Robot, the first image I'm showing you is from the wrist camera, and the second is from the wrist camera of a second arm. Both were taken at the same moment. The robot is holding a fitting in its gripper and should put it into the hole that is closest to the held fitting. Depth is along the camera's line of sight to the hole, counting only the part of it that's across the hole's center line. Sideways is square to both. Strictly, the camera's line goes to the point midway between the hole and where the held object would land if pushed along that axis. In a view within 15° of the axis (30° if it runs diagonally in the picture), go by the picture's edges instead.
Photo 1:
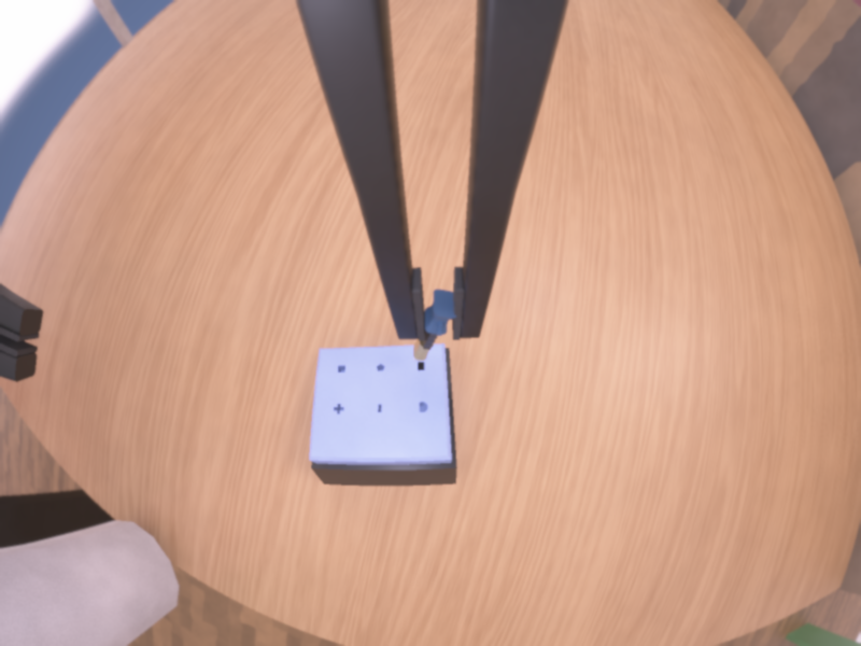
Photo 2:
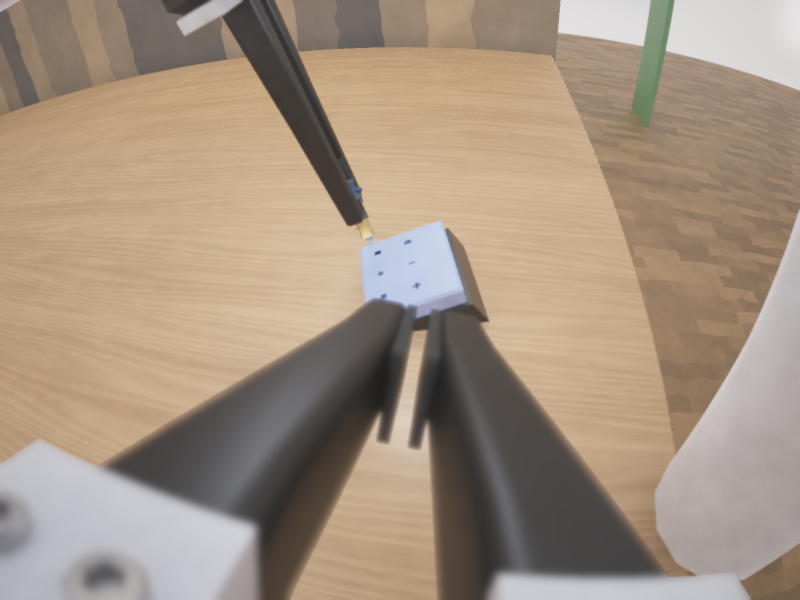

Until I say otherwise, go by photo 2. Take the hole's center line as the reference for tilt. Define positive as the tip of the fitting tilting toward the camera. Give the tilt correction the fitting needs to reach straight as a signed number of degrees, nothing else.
-17
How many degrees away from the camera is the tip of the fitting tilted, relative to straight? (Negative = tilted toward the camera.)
-17°
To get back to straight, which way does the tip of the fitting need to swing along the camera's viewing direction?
Away from the camera
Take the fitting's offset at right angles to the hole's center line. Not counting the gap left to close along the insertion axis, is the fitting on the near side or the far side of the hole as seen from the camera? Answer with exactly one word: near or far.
near
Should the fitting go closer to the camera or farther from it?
Farther
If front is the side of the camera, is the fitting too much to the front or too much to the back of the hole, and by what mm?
Too much to the front, 1.1 mm.
